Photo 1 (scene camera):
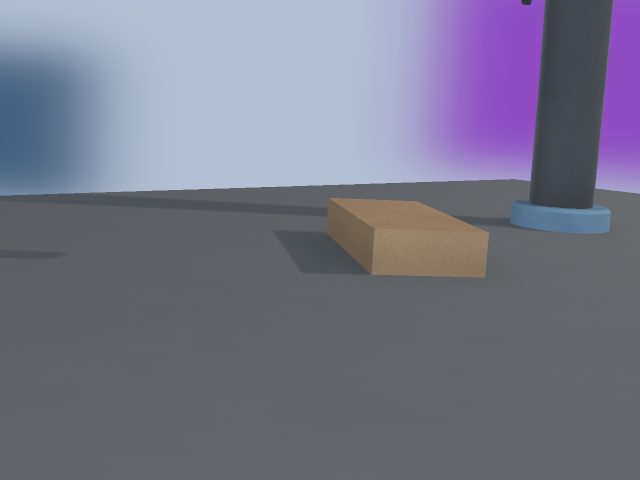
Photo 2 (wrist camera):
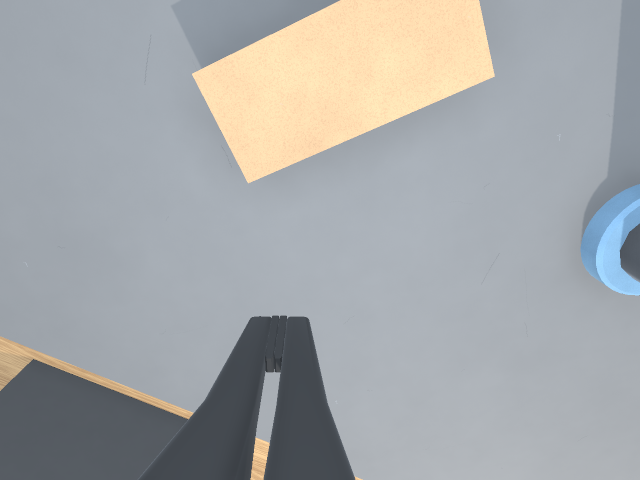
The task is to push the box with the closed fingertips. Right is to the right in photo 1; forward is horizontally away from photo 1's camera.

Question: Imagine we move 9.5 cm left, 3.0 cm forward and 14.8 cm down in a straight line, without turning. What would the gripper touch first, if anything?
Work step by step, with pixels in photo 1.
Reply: Path of the gripper's tip: [526, 3] to [355, 225]
Height above the table: 16.8 cm to 2.0 cm
After 17.0 cm, a finger hits the box at [359, 214].
Answer: The box
